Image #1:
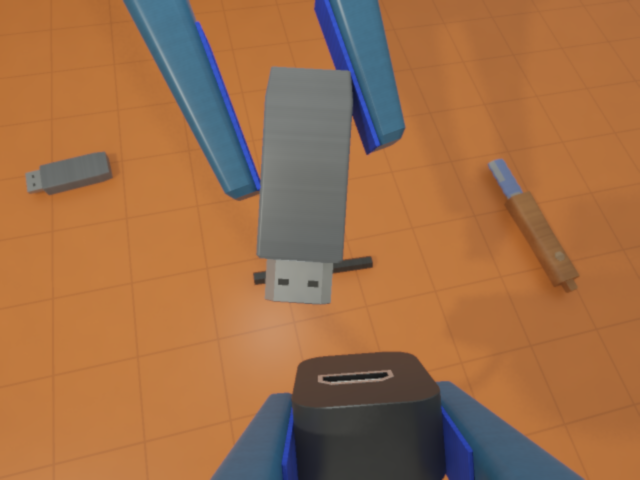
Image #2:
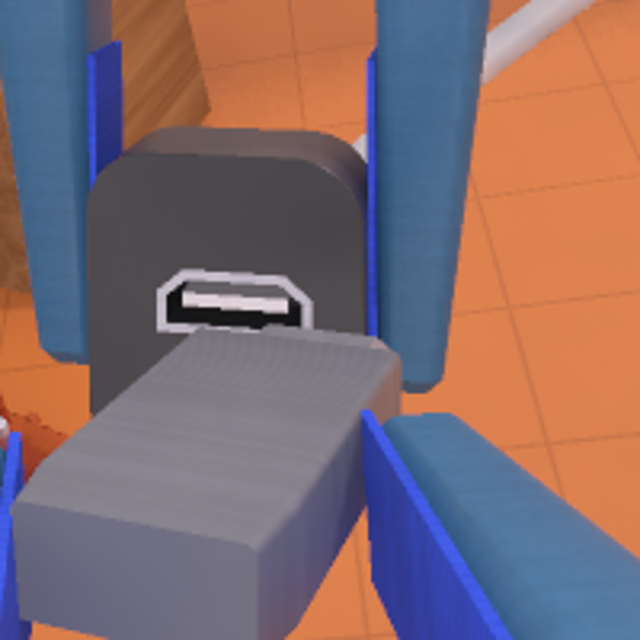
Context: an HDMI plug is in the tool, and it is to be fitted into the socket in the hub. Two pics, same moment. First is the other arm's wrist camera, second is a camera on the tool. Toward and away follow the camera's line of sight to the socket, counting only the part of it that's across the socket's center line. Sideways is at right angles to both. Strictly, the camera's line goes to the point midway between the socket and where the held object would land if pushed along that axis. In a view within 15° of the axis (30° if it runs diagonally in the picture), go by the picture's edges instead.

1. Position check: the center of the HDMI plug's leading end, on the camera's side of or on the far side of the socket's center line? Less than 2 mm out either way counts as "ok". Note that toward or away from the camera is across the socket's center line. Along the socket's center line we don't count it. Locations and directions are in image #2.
Camera's side

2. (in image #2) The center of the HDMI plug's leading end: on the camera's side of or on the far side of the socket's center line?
Camera's side

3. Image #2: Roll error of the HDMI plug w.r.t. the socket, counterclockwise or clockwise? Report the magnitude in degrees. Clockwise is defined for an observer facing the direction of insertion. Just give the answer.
0°

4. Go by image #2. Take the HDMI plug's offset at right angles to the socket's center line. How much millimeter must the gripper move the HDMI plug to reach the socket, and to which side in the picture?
9.5 mm to the left

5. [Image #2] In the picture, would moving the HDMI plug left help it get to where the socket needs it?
Yes

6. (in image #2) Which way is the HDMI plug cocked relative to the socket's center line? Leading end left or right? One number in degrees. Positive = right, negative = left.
8

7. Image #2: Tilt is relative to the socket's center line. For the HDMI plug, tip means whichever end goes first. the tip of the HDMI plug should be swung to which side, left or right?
left
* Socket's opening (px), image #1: [355, 377]
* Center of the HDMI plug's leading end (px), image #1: [297, 301]
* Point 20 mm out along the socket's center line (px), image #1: [348, 285]
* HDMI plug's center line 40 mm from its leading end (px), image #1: [308, 111]
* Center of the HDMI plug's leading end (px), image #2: [322, 354]
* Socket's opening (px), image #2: [233, 304]
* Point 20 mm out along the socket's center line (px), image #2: [197, 369]
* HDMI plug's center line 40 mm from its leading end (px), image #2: [171, 532]
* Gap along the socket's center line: 17.6 mm
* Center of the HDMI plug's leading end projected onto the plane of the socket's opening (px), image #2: [341, 298]
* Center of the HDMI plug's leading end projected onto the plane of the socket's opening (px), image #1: [304, 383]
